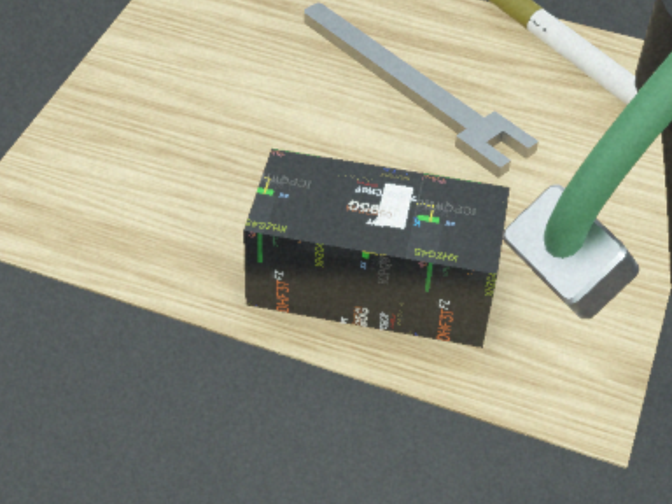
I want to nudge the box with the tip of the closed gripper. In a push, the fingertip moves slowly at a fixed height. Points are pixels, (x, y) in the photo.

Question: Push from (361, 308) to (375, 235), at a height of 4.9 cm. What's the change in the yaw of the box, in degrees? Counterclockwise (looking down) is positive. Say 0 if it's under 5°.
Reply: 0

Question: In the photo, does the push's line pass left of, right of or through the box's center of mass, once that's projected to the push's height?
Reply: Through it

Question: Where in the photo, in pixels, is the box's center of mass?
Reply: (376, 247)

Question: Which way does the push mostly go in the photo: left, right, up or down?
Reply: up
